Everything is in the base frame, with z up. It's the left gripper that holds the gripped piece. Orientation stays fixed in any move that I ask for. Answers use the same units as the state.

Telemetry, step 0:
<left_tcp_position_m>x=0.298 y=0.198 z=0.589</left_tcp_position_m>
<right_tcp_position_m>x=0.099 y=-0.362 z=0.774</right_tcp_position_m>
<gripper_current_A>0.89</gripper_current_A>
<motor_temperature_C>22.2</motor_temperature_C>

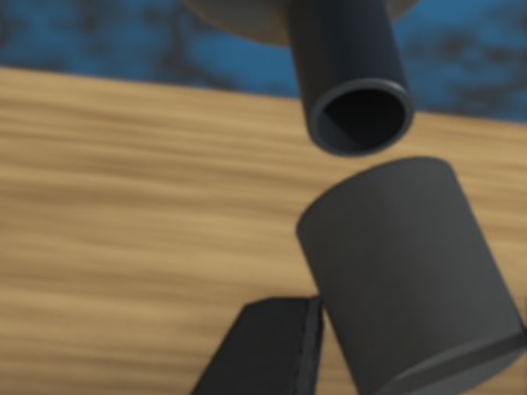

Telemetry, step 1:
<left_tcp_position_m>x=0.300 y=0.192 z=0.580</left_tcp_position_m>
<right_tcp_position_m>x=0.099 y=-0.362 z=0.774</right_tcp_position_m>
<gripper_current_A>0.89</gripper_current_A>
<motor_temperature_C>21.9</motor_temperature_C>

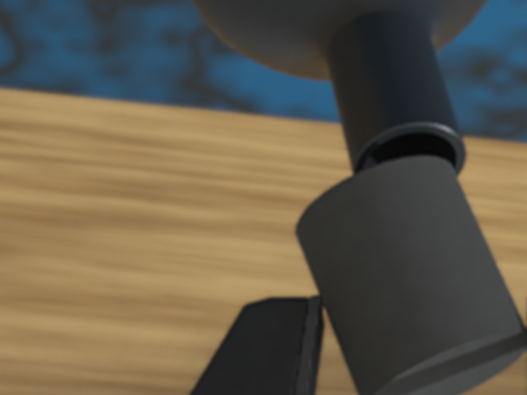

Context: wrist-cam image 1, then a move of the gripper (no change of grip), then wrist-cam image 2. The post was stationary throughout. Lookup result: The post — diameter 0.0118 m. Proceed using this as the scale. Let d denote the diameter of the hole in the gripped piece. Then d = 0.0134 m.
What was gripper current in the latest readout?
0.89 A

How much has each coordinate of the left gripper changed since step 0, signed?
x=0.002 y=-0.006 z=-0.009
